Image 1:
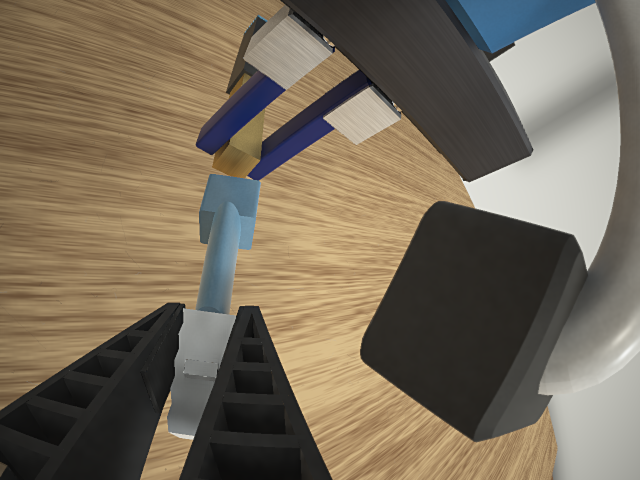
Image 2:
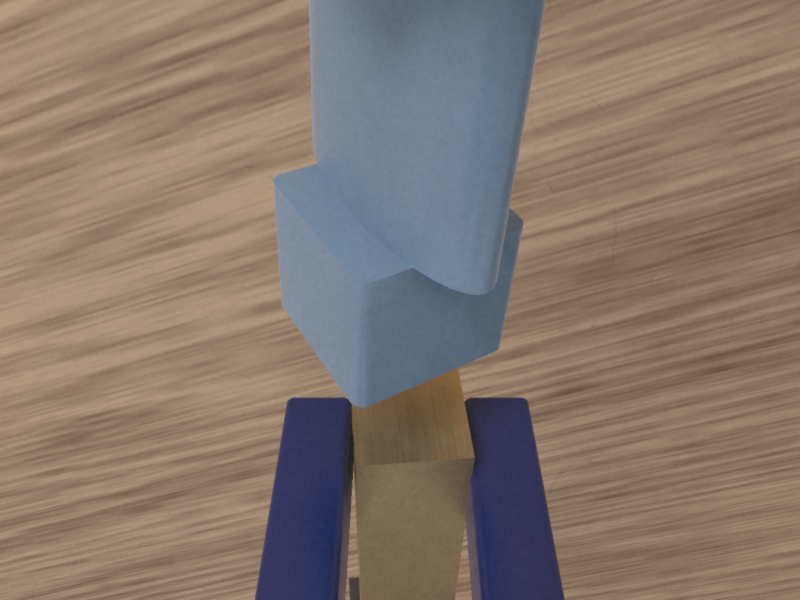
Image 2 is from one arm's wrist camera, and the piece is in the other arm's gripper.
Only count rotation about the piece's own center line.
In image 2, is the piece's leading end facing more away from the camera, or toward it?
away

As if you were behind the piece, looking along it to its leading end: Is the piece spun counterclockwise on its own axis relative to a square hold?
no

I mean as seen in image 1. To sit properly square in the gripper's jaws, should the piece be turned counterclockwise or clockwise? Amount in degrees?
counterclockwise, 13°

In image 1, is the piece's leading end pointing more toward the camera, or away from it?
away

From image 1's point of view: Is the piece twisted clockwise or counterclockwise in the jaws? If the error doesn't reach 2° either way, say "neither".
clockwise

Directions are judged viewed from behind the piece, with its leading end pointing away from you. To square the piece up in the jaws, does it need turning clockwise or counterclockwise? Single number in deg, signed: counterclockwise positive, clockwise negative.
13
